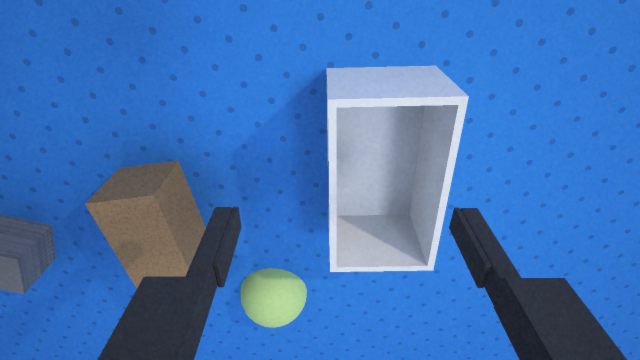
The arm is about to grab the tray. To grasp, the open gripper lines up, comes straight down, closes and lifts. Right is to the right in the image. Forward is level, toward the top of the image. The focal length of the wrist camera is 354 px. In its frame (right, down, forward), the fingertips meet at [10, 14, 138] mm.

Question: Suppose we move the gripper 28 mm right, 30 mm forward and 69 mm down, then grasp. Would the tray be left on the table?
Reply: No.
